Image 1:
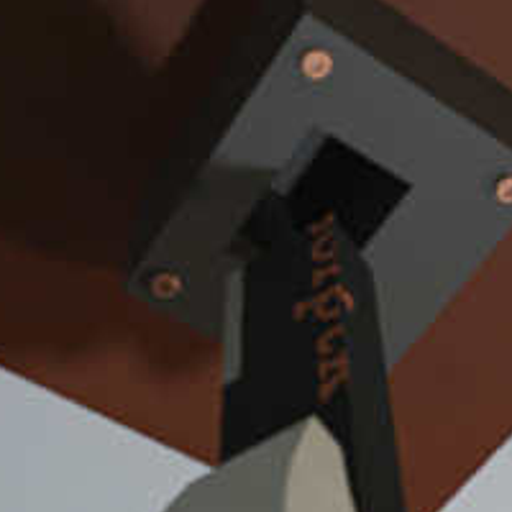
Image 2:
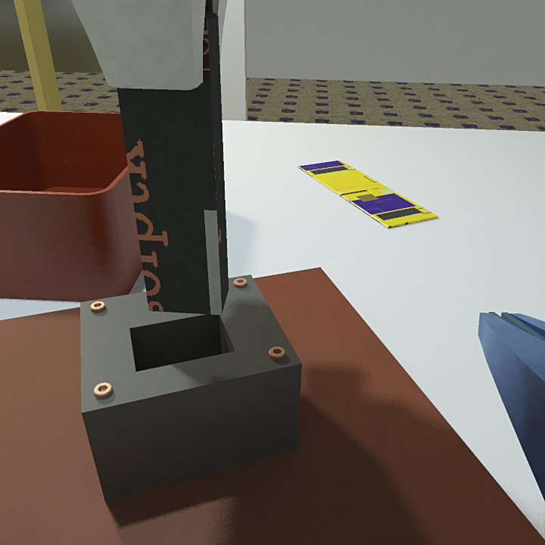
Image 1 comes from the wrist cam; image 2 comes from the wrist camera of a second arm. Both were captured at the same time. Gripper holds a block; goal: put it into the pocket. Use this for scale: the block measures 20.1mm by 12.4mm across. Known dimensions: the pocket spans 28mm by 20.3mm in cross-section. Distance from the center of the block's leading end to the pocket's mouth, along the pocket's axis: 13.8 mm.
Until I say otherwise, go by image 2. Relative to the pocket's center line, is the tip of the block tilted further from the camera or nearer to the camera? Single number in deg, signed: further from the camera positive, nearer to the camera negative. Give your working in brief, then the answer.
If it were straight, the block would be seen about 56° from end-on
It's seen about 56° from end-on
Its tail end leans 56 - 56 = 0°
Final answer: 0
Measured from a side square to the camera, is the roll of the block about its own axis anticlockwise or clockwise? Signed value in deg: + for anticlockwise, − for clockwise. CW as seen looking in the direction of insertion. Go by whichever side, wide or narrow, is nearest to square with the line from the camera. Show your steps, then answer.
Across its tip, its midline runs from [158, 300] to [223, 303]
Square to the camera, that would run from [156, 305] to [223, 298]
So it's rolled about 15° clockwise
Final answer: -15
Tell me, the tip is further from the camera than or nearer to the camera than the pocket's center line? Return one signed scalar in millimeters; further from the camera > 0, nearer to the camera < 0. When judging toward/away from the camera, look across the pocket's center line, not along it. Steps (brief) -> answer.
Image 2: tip at [190, 301], pocket at [180, 339]
Image 1: tip at [299, 271], pocket at [317, 218]
Let g be the gap along the axis, d the offset away from image 2's camera, and s the offset to the right in image 2
s ≈ 3.8 mm
In image 2 it looks 10.1 mm out along the axis: 0.78 g + 0.62 d - 0.01 s = 10.1
In image 1 it looks -3.5 mm across the axis (right is positive): 0.71 d - 0.7 s = -3.5
Solving: g = 13.9 mm, d = -1.2 mm
Final answer: -1.2
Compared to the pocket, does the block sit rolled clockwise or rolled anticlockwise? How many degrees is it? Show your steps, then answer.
Across its tip, its midline runs from [158, 300] to [223, 303]
Matched to the pocket, that would run from [157, 307] to [222, 296]
So it's rolled about 23° clockwise
Final answer: 23° clockwise
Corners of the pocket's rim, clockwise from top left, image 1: [313, 122], [413, 185], [320, 304], [223, 250]
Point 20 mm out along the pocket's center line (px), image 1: [321, 278]
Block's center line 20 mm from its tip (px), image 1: [303, 339]
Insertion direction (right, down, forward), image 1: [-0.05, -0.61, 0.79]
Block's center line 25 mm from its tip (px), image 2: [183, 221]
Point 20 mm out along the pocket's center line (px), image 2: [174, 282]
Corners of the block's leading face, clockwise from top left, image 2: [163, 289], [226, 292], [219, 315], [152, 311]
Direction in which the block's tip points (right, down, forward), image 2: [-0.01, 0.85, 0.52]
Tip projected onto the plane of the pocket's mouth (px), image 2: [193, 340]
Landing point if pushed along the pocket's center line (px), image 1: [297, 230]
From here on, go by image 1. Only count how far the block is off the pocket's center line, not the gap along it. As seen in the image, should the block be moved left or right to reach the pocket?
Right
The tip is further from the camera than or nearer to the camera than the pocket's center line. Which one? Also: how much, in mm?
2.0 mm further
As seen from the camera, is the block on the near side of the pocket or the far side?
far
